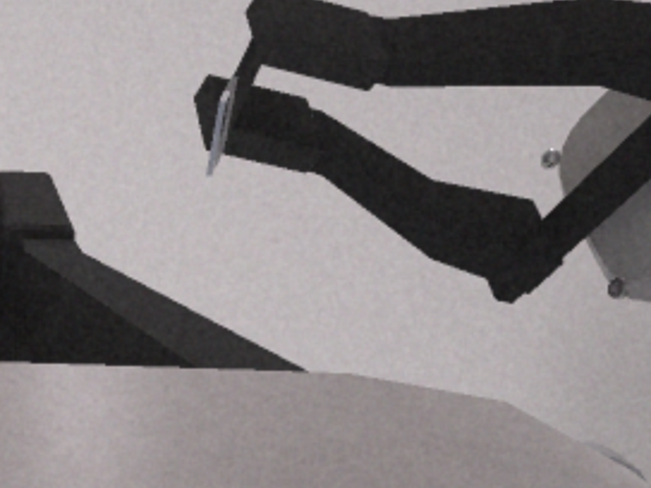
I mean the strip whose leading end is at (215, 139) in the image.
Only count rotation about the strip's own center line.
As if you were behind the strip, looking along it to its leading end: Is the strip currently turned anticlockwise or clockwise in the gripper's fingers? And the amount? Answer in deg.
clockwise, 19 degrees
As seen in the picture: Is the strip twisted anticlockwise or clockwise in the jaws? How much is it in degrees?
anticlockwise, 19 degrees
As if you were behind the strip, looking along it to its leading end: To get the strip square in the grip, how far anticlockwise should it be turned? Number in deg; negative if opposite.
+19
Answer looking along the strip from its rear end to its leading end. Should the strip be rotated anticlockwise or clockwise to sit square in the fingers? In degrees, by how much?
anticlockwise, 19 degrees
